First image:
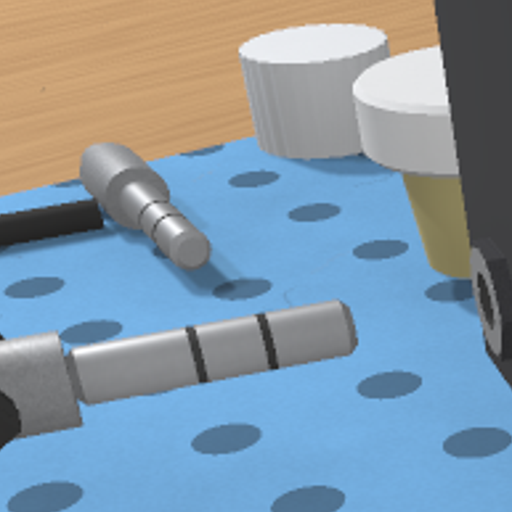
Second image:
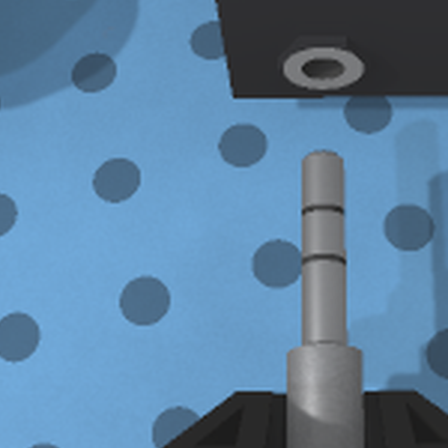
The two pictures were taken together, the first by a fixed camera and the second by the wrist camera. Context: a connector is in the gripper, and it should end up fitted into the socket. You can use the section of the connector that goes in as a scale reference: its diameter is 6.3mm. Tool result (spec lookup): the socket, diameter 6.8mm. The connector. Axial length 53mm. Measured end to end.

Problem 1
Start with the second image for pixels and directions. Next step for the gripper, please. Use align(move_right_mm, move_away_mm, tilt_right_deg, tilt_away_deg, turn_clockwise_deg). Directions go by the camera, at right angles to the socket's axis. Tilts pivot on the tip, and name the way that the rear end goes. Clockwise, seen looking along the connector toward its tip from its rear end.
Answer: align(0.2, 0.0, 0, 0, 0)
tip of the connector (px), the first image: (352, 325)
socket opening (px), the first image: (486, 301)
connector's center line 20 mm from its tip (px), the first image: (167, 360)
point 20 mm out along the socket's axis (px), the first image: (310, 334)
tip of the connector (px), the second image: (322, 156)
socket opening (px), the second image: (323, 68)
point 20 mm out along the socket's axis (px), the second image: (324, 185)
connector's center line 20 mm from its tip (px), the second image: (323, 284)
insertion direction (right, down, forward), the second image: [-0.02, -0.94, 0.33]
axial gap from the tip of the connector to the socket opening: 15.2 mm
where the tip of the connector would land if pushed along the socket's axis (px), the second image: (322, 68)
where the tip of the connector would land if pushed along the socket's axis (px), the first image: (485, 300)
